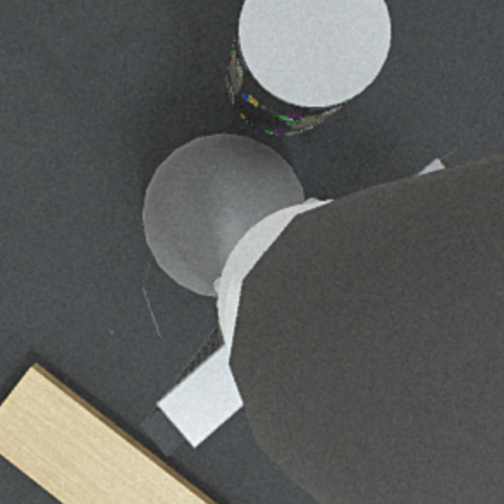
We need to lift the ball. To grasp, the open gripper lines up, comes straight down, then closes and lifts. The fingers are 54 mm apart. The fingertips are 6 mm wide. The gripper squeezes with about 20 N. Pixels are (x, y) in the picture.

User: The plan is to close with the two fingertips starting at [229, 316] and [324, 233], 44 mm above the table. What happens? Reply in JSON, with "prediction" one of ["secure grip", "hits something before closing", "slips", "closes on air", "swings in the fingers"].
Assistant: {"prediction": "slips"}
